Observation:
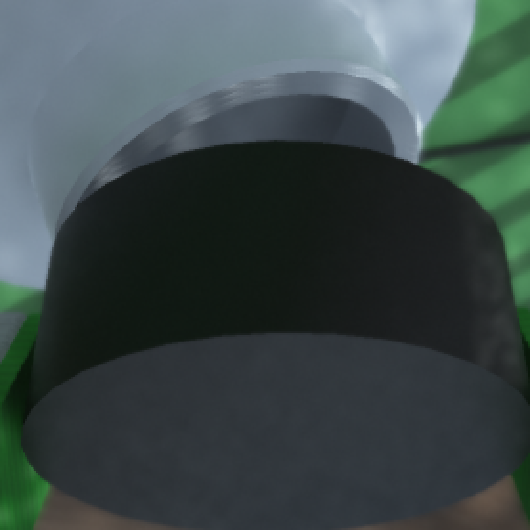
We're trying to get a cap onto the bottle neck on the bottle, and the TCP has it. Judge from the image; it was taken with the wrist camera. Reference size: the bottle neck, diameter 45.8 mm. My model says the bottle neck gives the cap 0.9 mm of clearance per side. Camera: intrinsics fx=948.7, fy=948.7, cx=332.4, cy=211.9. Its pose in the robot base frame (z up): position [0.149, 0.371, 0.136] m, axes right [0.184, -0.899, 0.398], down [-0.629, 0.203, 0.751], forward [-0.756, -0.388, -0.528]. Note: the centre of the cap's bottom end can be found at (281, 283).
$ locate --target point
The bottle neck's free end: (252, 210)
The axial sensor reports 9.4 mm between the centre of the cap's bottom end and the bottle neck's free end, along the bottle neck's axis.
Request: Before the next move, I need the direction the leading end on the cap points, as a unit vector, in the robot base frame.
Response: [0.06, -0.36, -0.93]

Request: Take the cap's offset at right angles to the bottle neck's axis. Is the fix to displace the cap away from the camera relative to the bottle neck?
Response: No

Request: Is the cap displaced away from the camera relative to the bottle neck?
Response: Yes

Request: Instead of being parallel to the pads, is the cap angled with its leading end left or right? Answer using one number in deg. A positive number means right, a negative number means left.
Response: 0

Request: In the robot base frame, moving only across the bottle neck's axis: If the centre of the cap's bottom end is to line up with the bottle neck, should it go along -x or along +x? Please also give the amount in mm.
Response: 2.3 mm +x

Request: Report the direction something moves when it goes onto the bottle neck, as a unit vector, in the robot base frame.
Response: [0.00, 0.00, -1.00]

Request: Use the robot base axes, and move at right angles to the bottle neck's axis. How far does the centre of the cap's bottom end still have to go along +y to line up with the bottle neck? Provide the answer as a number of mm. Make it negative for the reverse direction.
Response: 0.4

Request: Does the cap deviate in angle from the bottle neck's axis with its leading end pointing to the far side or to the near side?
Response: Far side

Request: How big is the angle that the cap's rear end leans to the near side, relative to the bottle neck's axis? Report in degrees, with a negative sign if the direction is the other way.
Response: 5

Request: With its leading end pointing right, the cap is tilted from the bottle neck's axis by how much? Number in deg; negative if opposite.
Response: 21

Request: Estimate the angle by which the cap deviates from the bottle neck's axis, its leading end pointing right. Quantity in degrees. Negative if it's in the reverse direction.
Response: 21
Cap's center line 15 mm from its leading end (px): (282, 404)
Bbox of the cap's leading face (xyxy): [51, 139, 506, 382]
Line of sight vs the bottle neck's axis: 56°
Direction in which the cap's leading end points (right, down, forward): [-0.04, -0.81, 0.59]
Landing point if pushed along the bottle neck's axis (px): (253, 222)
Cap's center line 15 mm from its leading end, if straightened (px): (333, 394)
